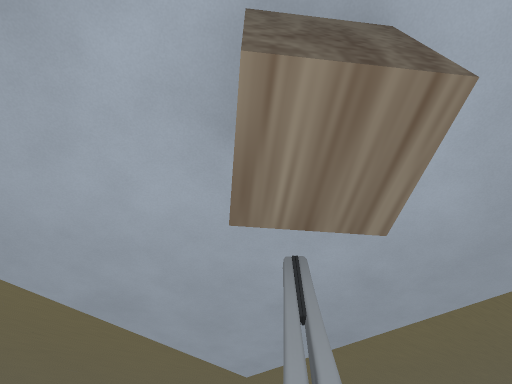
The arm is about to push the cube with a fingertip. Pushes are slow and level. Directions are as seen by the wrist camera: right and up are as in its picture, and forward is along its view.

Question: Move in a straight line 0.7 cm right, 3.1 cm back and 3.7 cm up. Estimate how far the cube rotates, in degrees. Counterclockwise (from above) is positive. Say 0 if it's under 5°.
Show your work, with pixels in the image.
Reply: The push goes from (294, 260) to (332, 161).
In the image, it goes mostly up.
The center of mass is at (315, 120). Projected to the push's height, it's at (318, 131).
The push's line passes right of the center of mass.
Pushing up, right of the center of mass, turns it counterclockwise.
Answer: 11

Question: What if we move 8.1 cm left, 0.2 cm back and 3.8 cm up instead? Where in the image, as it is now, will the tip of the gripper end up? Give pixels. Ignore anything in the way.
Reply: (93, 167)
